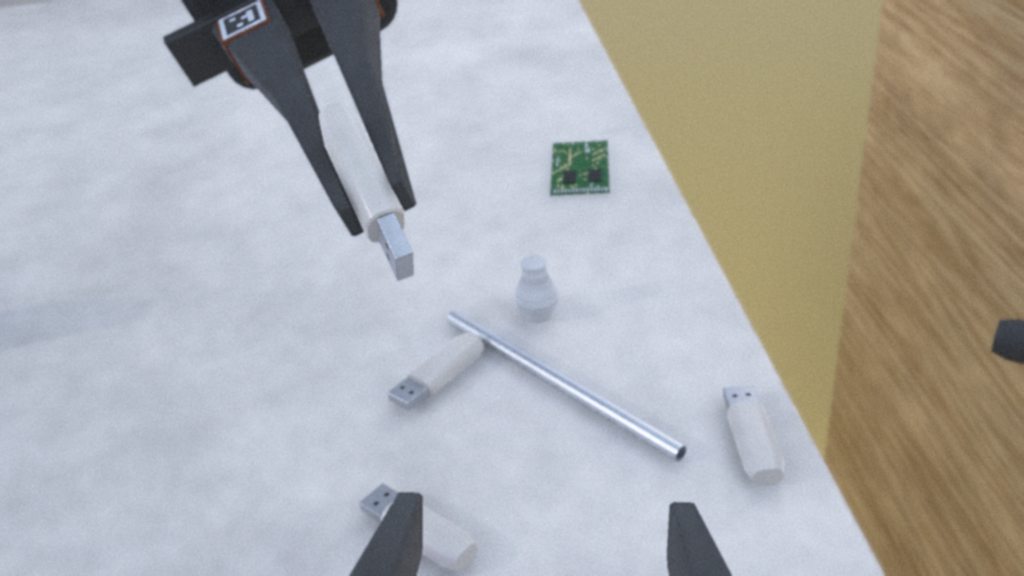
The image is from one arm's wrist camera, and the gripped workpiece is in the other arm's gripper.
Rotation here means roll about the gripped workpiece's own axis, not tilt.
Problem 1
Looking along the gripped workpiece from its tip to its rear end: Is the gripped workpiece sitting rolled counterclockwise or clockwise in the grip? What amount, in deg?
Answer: 14.0° clockwise
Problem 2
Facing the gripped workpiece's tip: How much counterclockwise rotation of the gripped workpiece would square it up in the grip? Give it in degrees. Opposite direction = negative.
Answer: +14.0
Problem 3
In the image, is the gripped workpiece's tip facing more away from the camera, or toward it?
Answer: toward
